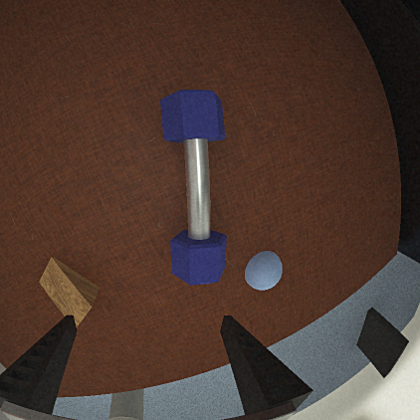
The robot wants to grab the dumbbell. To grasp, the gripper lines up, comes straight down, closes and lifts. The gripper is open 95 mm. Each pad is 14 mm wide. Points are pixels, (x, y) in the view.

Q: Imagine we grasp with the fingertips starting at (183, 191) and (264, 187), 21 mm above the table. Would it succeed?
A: Yes
